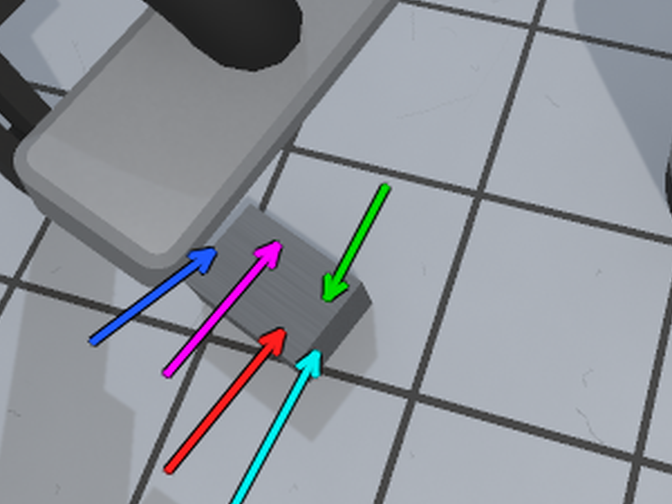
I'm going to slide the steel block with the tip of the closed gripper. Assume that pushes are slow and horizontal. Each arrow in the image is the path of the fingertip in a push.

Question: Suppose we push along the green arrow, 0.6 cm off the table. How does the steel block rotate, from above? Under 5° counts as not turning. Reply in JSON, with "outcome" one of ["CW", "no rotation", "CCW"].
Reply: {"outcome": "CW"}
